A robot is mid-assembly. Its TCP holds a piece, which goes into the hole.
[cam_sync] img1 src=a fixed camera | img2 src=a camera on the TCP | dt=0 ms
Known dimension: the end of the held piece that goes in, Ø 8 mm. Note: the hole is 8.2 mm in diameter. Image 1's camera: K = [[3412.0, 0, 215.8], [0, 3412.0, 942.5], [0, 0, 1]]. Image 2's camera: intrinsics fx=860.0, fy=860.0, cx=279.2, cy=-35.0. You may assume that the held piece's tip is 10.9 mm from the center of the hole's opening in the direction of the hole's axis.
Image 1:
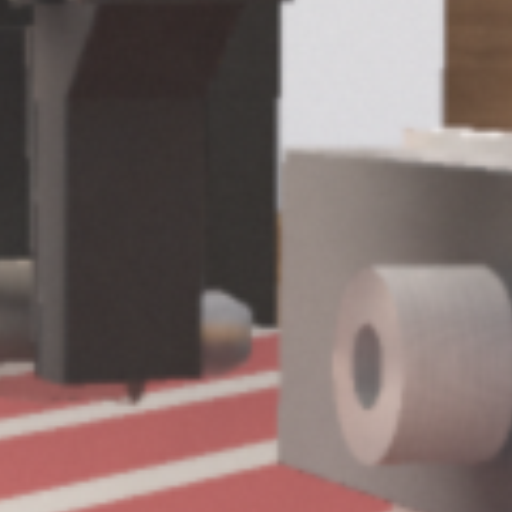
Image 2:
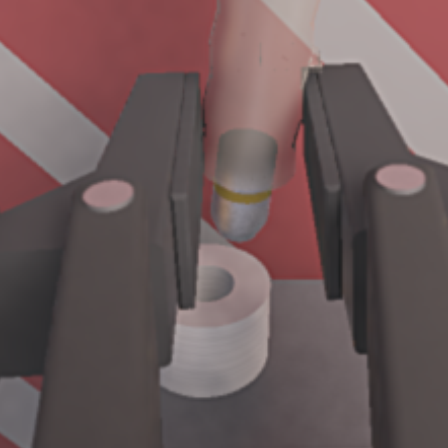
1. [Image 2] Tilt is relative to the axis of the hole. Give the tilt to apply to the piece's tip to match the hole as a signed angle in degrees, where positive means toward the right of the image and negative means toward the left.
+5°

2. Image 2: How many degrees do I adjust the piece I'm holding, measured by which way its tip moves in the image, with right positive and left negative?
5°

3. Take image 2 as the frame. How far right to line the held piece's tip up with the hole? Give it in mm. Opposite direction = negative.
-4.1

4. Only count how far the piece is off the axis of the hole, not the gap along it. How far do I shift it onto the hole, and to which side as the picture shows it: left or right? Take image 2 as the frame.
4.1 mm to the left

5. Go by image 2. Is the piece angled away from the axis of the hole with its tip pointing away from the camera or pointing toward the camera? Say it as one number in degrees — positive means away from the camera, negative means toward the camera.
2

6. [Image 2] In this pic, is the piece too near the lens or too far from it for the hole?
Too near
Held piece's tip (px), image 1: x=245, y=335
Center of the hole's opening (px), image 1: x=367, y=366
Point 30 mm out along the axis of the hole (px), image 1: x=64, y=372
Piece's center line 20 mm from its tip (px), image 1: x=39, y=330
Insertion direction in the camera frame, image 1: [0.95, -0.07, 0.31]
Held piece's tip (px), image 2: x=237, y=229
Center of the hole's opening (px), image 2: x=206, y=282
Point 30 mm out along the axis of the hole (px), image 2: x=209, y=95
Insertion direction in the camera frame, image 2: [-0.04, 0.95, 0.30]
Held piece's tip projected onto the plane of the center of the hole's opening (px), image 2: x=235, y=295
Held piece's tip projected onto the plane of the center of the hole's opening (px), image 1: x=352, y=334
